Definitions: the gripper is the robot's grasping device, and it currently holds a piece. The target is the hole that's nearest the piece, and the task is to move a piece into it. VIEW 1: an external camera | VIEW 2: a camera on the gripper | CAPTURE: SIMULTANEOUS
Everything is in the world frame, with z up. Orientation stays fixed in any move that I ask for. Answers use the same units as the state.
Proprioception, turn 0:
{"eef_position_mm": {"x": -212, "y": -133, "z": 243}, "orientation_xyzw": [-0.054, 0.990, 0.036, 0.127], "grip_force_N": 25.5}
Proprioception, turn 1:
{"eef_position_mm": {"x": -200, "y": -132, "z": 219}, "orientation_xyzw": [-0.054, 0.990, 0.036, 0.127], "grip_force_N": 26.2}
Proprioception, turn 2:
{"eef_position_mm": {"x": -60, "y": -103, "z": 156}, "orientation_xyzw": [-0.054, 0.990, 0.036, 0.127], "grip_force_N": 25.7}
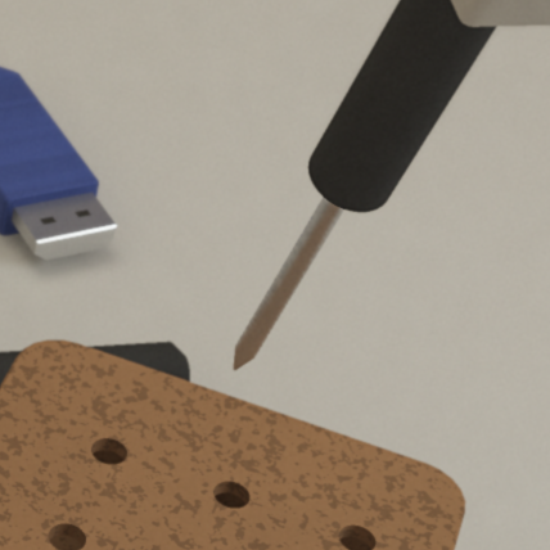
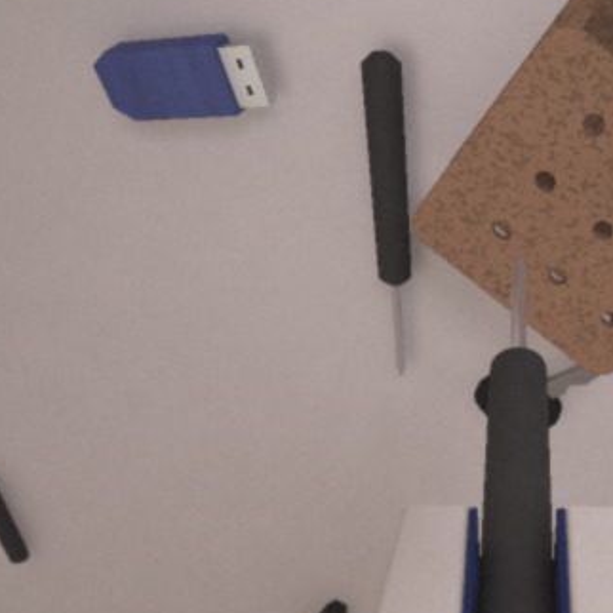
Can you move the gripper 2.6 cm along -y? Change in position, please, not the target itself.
{"x": 0, "y": -26, "z": 0}
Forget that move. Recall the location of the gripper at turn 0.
{"x": -212, "y": -133, "z": 243}
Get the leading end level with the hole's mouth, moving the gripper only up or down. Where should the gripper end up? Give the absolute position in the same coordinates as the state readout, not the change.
{"x": -60, "y": -103, "z": 134}
